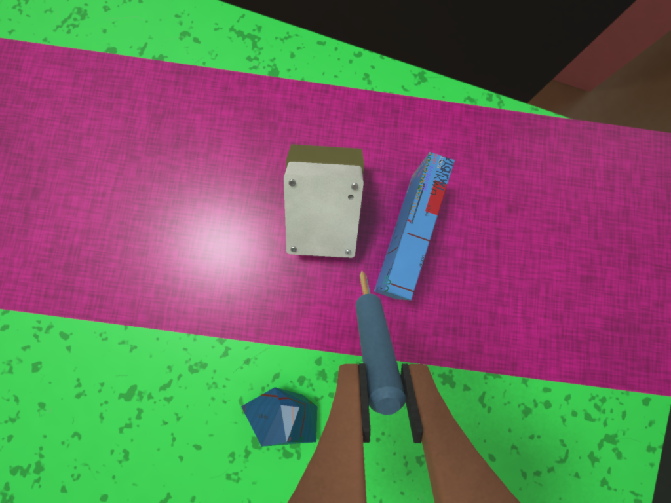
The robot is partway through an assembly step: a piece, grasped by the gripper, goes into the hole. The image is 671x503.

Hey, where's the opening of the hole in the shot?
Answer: (350, 197)

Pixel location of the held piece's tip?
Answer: (362, 271)

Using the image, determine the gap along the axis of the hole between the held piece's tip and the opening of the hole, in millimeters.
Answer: 73.4 mm

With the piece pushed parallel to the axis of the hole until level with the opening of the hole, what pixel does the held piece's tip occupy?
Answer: (356, 200)

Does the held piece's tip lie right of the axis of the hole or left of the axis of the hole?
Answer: right

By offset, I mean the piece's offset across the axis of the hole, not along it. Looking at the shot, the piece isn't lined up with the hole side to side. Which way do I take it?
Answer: Left

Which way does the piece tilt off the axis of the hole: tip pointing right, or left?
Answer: left

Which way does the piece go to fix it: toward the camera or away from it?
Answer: Toward the camera, 2.4 mm.

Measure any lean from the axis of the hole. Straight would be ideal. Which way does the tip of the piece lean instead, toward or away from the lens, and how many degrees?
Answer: Away from the lens, 12°

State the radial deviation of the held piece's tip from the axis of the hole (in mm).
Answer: 4.5 mm
